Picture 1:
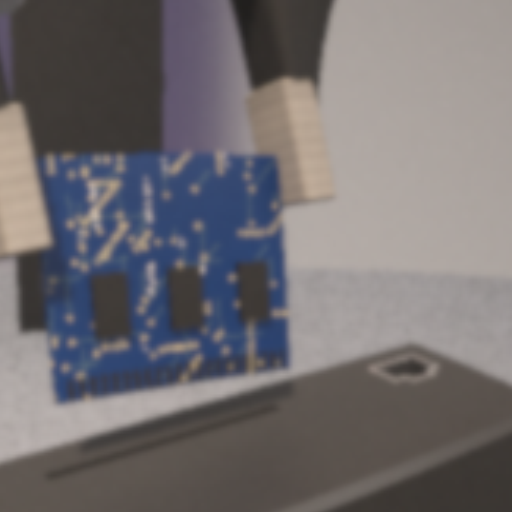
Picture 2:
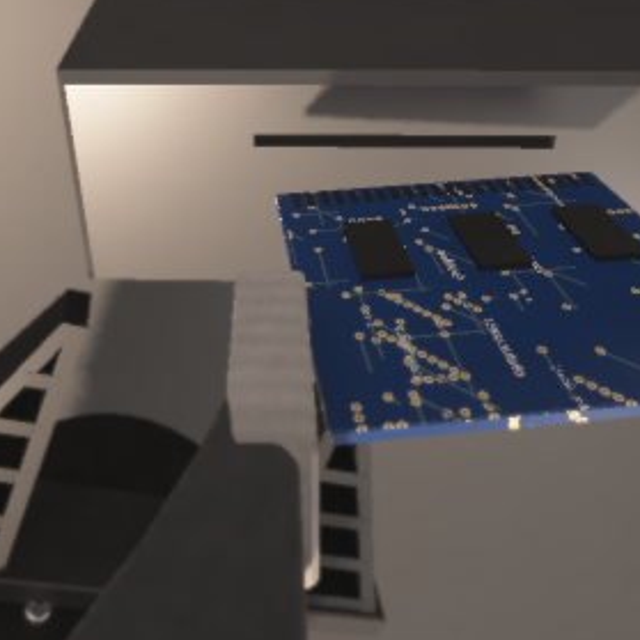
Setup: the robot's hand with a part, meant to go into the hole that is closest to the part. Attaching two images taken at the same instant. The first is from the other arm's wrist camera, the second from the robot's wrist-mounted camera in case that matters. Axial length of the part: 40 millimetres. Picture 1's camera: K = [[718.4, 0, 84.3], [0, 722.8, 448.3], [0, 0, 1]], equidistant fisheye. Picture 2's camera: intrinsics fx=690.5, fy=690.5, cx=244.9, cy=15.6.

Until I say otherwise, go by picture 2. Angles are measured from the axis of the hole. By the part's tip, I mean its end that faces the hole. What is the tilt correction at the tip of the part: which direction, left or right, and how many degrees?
Right, 9°
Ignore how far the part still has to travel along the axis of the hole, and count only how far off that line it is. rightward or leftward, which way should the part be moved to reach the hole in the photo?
leftward
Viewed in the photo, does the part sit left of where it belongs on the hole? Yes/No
No
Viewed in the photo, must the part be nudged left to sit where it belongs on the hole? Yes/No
Yes
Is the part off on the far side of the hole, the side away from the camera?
Yes
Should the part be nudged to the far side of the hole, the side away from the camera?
No
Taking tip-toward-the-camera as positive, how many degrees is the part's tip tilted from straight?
-7 degrees
